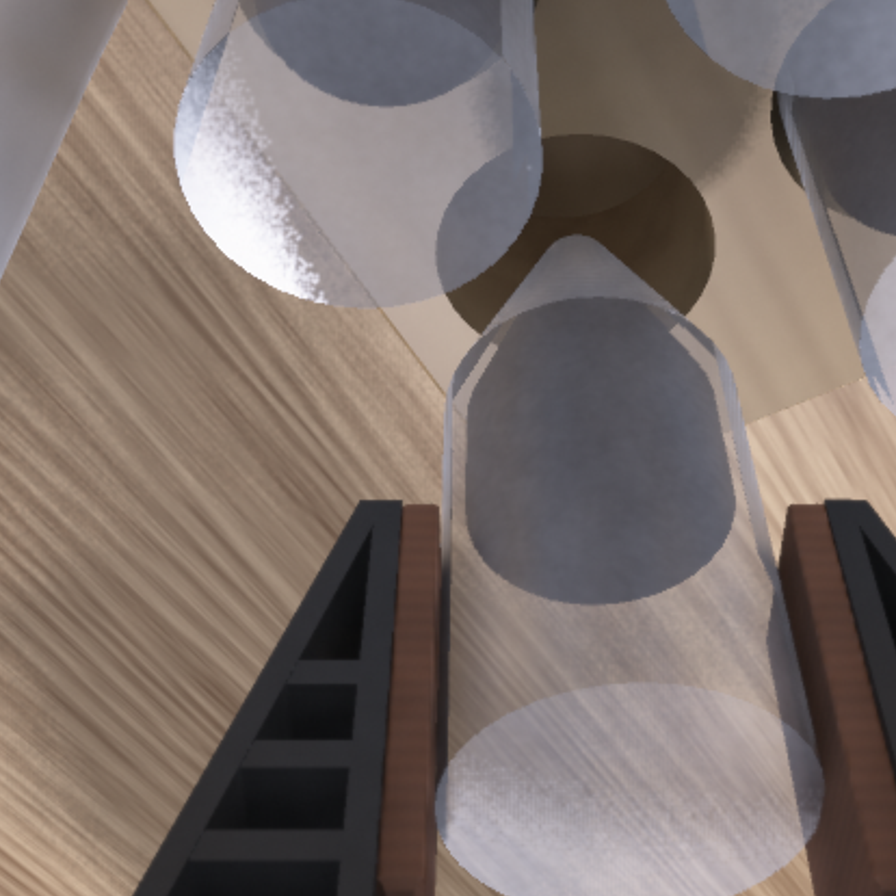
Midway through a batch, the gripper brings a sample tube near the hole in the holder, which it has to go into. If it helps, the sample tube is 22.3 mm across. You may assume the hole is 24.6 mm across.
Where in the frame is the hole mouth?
(575, 254)
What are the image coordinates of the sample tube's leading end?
(575, 261)
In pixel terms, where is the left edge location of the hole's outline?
(436, 266)
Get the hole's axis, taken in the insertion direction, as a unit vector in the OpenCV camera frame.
[0.00, -0.58, 0.81]
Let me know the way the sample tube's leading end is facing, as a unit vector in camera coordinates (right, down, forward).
[-0.01, -0.58, 0.81]
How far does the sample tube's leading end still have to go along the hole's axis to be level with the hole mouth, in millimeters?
1.6 mm
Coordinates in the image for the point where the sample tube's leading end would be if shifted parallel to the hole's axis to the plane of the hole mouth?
(574, 250)
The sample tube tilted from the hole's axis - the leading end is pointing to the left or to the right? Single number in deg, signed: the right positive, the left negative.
-0.4
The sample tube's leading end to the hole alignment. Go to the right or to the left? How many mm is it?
0.0 mm
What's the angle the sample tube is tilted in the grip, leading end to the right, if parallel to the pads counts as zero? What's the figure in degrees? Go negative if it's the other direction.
-0.6
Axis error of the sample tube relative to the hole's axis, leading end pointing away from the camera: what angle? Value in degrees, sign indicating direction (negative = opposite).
0.0
